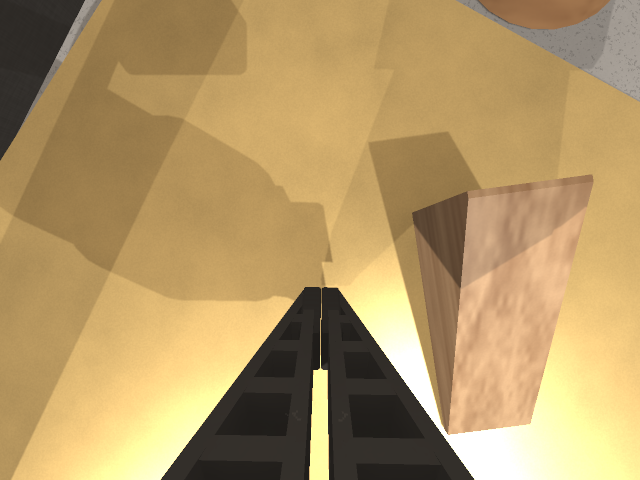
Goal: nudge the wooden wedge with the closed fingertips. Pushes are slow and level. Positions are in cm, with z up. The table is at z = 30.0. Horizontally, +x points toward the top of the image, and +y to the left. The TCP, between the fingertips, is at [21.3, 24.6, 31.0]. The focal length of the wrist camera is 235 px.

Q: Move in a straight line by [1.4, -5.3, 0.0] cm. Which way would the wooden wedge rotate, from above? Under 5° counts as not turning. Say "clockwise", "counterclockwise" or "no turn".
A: clockwise

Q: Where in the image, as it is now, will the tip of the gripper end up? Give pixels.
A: [462, 268]

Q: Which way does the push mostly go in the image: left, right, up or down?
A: right

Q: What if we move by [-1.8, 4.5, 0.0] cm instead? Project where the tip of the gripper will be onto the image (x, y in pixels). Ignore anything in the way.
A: [203, 351]

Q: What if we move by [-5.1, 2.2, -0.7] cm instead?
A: [266, 426]

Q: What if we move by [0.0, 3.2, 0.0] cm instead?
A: [237, 303]

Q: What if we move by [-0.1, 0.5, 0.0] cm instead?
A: [307, 307]
